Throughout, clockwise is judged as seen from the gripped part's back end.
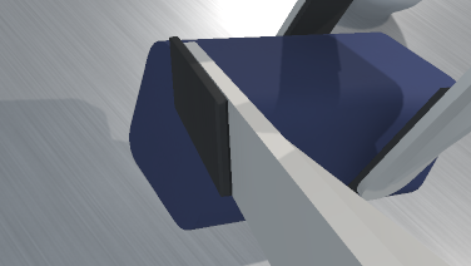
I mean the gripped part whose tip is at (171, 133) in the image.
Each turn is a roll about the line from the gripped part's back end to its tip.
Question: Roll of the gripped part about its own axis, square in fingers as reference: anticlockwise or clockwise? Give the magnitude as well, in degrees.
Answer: Clockwise, 15 degrees
